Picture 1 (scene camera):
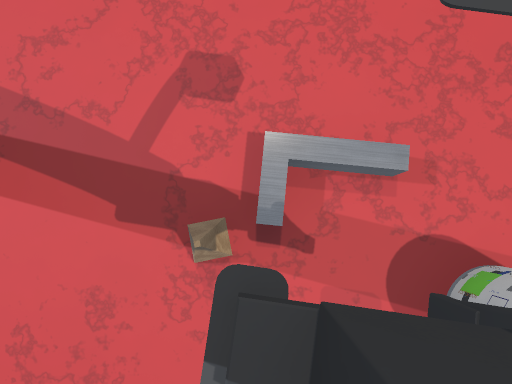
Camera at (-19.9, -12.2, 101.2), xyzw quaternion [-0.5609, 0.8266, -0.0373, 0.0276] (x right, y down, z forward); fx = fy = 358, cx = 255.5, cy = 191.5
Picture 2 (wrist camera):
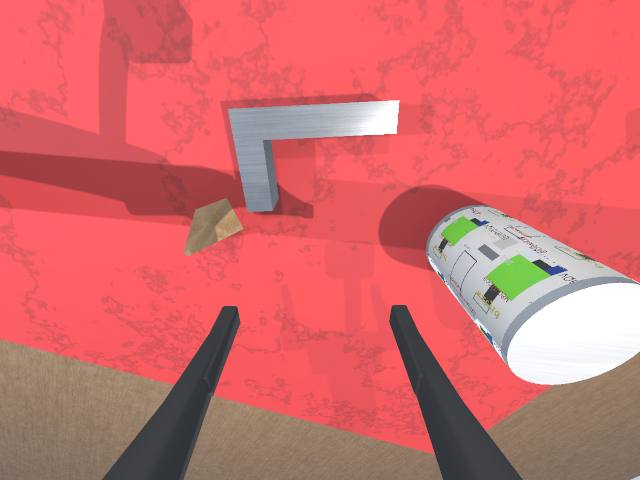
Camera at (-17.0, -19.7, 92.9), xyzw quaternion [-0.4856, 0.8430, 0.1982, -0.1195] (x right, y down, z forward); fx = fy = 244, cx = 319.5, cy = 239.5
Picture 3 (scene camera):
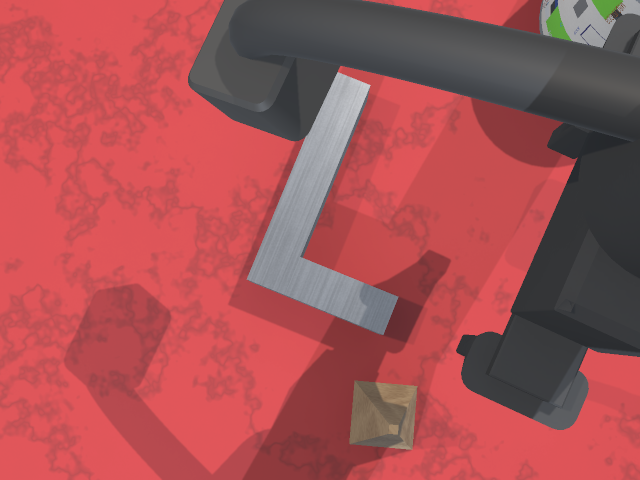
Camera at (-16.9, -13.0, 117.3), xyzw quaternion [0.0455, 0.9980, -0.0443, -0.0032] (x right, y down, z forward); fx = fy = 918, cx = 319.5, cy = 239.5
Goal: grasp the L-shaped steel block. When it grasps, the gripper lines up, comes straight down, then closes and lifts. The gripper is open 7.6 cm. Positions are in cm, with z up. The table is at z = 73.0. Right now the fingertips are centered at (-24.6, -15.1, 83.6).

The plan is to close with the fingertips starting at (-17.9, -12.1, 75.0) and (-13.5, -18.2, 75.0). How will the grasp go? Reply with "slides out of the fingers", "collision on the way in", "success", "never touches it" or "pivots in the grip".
slides out of the fingers
